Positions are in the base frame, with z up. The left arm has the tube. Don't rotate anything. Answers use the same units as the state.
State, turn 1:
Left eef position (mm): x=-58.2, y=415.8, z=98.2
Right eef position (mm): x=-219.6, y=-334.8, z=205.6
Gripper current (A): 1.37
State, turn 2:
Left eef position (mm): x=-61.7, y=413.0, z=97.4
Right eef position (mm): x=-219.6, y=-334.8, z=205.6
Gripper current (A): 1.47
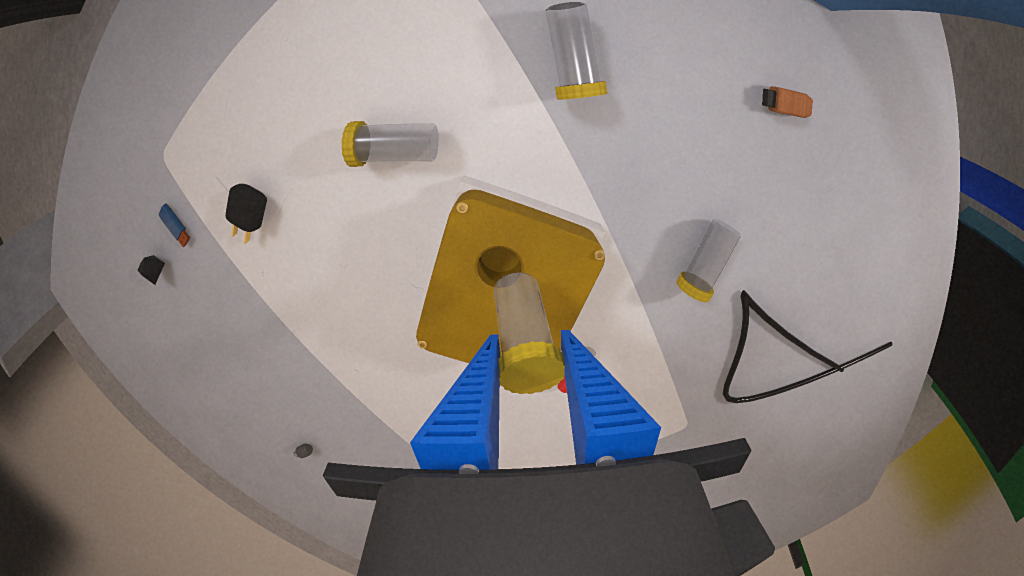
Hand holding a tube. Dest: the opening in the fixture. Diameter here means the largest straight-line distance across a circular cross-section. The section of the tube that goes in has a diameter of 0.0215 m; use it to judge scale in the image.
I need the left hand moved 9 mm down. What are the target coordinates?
x=-61.7, y=413.0, z=88.4
